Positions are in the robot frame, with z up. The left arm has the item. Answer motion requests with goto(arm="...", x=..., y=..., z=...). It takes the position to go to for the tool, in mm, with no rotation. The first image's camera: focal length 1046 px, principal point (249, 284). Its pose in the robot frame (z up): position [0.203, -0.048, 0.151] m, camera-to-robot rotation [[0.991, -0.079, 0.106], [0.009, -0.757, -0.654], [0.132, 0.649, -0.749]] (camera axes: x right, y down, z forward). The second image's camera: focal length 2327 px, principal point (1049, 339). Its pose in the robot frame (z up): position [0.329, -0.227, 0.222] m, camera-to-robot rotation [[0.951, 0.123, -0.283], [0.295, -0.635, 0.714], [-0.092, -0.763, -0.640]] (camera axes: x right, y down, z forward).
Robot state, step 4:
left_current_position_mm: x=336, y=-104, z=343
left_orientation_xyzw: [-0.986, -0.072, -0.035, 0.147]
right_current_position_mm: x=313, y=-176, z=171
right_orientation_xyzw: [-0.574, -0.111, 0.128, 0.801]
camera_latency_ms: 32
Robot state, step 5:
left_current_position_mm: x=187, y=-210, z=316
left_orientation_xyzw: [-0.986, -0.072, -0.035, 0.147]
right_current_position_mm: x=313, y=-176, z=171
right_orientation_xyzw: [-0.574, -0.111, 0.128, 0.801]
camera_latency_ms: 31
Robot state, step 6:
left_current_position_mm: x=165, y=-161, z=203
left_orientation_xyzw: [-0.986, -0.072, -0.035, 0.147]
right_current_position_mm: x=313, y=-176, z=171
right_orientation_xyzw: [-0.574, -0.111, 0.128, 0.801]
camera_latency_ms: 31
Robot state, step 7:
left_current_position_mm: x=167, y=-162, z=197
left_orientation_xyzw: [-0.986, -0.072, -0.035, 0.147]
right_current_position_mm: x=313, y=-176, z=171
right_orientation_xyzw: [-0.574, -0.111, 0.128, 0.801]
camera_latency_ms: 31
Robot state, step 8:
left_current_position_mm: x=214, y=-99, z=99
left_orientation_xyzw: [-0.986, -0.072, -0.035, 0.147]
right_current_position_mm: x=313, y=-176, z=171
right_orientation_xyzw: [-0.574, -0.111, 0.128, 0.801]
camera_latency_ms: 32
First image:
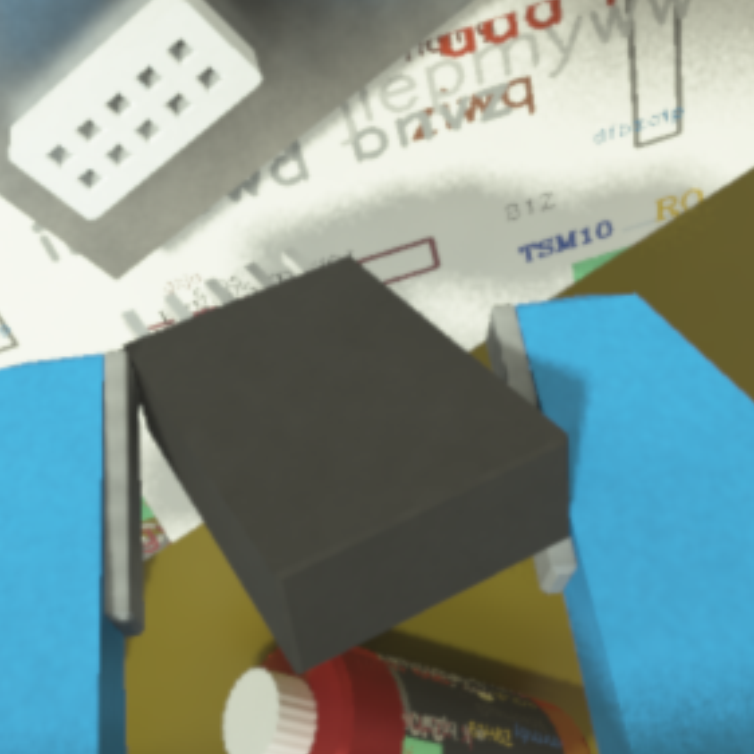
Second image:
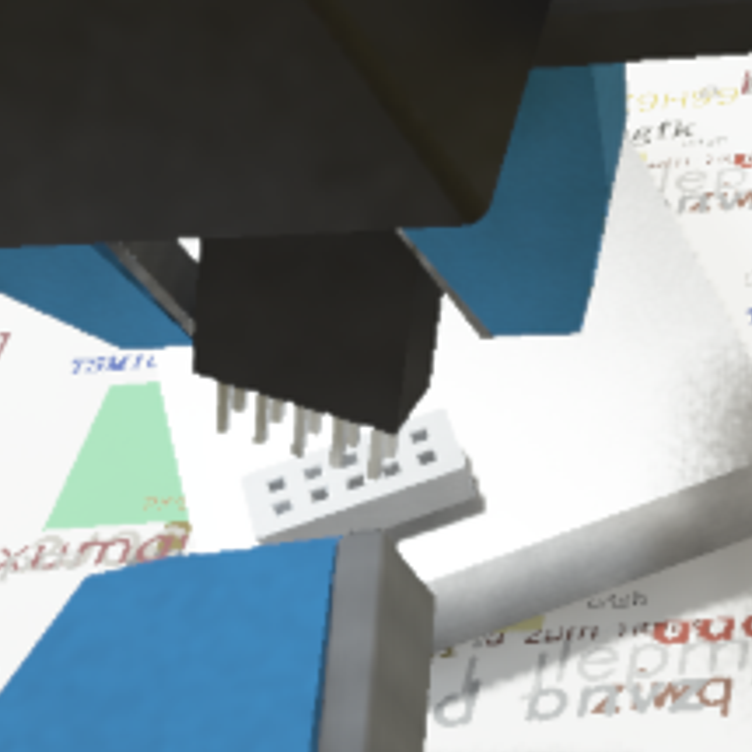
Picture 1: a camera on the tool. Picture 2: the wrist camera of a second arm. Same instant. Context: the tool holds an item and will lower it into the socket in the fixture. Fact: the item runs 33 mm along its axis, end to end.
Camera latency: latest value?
32 ms
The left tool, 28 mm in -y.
goto(arm="left", x=214, y=-127, z=99)
